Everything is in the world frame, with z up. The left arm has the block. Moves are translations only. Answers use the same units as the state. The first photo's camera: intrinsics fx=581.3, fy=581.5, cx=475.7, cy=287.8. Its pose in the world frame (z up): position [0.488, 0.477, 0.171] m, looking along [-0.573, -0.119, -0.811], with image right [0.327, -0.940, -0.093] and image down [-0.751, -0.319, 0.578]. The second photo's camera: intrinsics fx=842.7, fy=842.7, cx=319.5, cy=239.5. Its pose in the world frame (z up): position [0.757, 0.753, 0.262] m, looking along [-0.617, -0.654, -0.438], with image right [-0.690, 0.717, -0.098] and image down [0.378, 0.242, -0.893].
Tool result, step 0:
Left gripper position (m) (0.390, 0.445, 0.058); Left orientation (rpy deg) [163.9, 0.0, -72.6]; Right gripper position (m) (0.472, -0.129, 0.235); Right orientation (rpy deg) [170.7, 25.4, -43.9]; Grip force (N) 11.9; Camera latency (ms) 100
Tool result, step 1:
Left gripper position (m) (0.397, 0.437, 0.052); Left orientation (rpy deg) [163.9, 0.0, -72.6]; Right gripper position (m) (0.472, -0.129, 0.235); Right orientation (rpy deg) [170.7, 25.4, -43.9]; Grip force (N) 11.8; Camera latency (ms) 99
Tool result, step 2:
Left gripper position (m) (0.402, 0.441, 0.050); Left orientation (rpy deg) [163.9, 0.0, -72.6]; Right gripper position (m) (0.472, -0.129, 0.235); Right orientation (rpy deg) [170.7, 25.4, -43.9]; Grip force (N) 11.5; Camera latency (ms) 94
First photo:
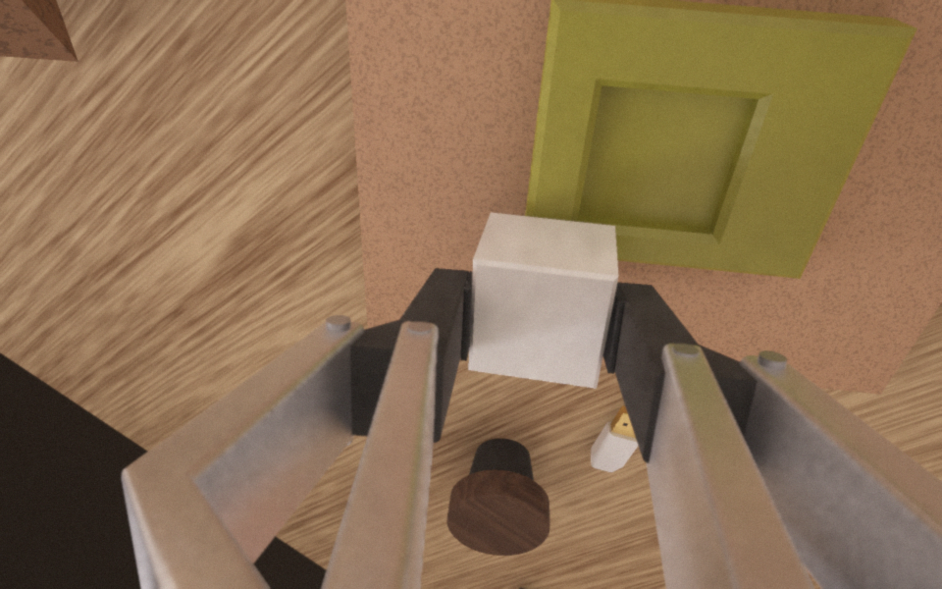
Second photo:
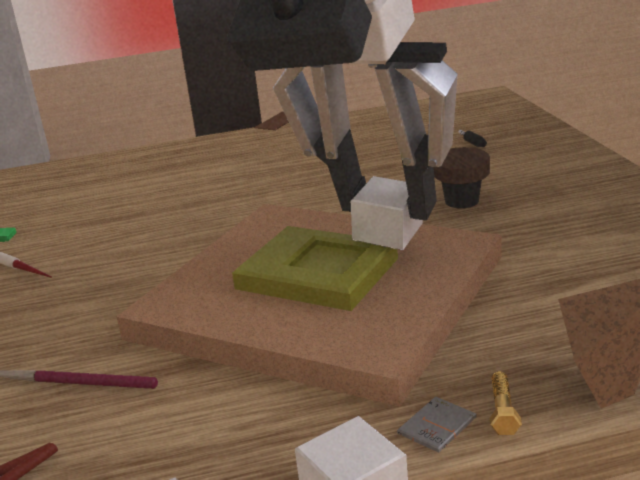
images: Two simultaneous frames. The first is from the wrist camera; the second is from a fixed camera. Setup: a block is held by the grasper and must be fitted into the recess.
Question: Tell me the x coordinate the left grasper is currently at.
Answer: 0.402 m
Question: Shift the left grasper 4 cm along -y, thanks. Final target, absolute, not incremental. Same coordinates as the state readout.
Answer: (0.402, 0.401, 0.050)
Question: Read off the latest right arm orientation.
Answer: [170.7, 25.4, -43.9]
